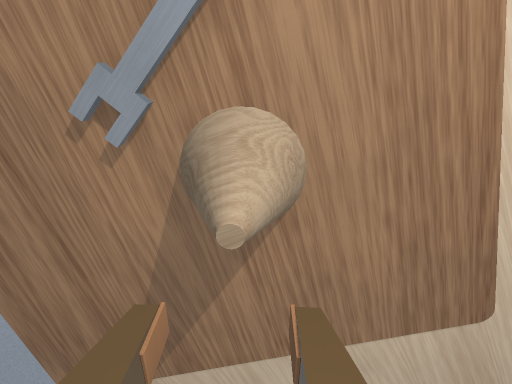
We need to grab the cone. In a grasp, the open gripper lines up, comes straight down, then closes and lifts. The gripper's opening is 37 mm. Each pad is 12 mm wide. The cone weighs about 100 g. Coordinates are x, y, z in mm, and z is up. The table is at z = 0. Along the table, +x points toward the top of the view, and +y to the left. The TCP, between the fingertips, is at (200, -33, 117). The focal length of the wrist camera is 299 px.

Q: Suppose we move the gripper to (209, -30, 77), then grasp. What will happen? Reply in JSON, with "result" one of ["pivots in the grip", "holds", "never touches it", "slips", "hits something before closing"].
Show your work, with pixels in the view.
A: Open fingertips: (186, 224) and (276, 225)
Their height above the table: 77 mm
Way in: clear.
The fingers overlap it by 4 mm from their tips.
Width at the pads: 14 mm
Once gripped, the pads press on it about 25° from head-on.
Weight: about 100 g
Center of mass: (240, 184), 2 mm horizontally from the middle of where it's gripped
The pads can hold that.
Answer: {"result": "holds"}

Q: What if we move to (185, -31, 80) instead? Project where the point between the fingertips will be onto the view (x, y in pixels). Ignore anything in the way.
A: (234, 278)
